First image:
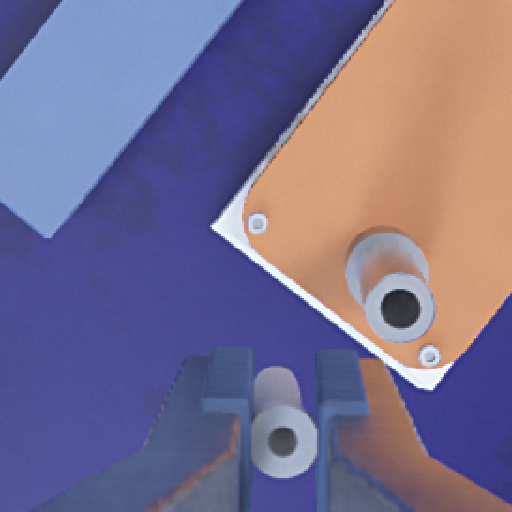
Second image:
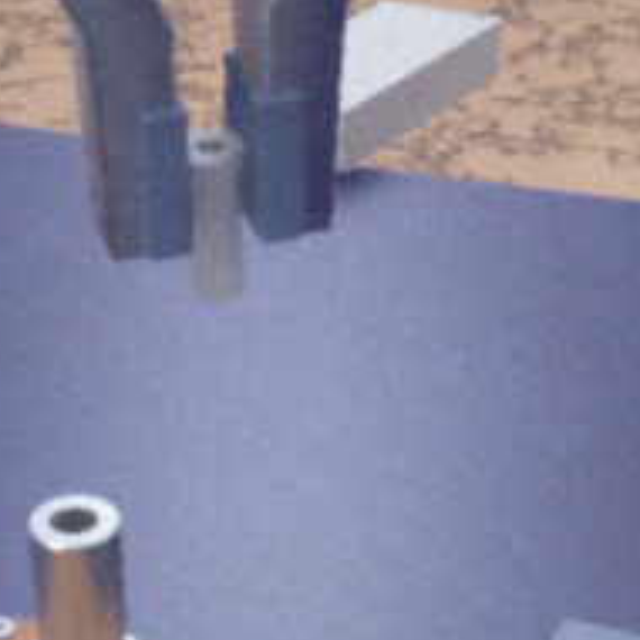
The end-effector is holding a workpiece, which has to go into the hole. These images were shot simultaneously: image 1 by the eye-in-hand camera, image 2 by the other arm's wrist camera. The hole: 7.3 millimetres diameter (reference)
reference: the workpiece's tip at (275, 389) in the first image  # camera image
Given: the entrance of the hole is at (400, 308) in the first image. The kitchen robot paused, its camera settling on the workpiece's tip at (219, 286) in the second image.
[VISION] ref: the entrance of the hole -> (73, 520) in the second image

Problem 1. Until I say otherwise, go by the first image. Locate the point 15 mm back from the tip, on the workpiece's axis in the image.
(280, 425)
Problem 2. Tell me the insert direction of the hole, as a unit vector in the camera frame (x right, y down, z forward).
[0.05, 0.00, 1.00]
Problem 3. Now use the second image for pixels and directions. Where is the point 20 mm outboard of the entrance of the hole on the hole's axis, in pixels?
(65, 394)
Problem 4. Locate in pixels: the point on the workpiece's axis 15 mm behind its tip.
(211, 186)
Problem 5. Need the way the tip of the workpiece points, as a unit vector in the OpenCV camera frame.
[0.12, 0.80, 0.59]
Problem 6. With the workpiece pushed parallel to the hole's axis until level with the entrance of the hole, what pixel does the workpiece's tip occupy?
(224, 482)
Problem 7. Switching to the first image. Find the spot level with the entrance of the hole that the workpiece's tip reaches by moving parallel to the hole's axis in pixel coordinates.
(277, 325)
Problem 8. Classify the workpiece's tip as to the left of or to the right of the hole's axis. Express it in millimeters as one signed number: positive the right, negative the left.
-22.4
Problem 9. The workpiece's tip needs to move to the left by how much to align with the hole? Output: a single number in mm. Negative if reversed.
-22.4
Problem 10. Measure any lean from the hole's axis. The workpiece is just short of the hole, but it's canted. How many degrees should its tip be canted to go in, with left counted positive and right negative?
-4°
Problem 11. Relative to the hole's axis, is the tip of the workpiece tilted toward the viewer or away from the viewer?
away
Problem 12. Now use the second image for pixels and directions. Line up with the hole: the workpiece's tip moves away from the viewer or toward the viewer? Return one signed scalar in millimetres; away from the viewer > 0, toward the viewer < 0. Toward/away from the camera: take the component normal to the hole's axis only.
-7.8
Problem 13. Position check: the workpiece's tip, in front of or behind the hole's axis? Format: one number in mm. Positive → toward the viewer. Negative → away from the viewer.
-7.8
